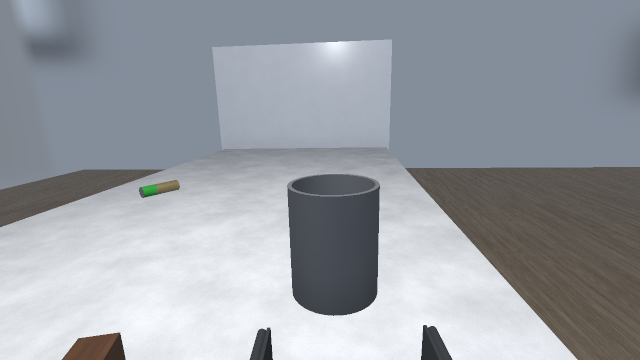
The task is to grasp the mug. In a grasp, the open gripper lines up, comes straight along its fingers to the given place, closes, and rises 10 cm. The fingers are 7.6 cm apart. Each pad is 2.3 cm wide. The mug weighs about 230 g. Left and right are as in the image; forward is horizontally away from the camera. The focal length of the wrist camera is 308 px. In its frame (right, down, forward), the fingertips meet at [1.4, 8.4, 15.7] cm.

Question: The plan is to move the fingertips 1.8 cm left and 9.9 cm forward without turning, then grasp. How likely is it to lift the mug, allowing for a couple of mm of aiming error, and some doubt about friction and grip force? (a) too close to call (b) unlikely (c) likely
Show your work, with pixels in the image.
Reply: Open fingertips: [268, 255] and [360, 253]
Their height above the table: 4.3 cm
Way in: a finger hits the mug at [363, 273].
Answer: b
